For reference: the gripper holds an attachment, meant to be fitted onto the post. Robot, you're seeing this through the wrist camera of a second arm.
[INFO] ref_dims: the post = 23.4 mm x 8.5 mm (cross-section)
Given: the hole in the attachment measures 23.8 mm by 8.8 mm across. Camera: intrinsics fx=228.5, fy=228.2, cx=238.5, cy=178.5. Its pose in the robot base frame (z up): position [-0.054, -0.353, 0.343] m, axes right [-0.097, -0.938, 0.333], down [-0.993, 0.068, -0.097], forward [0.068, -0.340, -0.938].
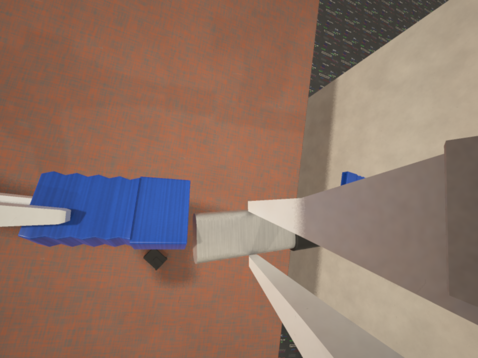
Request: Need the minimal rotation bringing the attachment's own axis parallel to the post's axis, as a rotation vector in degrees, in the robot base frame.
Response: [8, -1, 6]
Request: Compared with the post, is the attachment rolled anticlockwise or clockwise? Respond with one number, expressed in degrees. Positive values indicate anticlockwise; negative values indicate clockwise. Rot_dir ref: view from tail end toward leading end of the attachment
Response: 25
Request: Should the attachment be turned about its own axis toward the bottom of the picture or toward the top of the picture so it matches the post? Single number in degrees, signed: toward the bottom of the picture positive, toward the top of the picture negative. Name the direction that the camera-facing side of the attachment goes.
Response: 25
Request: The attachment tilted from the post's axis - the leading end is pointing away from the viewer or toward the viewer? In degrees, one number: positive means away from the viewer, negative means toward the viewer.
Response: -7
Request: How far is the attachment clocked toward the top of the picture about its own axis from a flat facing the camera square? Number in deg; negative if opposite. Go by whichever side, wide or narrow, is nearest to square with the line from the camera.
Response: 17
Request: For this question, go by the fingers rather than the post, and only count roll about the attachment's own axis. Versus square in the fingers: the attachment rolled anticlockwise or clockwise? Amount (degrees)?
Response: anticlockwise, 25°
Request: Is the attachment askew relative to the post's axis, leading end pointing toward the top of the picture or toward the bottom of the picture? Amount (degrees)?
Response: down, 7°
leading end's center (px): [187, 214]
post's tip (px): [194, 238]
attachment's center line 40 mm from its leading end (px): [91, 210]
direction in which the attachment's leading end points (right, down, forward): [0.96, 0.08, 0.26]
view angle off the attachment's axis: 87°
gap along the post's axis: 2.9 mm
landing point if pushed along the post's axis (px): [193, 214]
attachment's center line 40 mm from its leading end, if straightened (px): [86, 222]
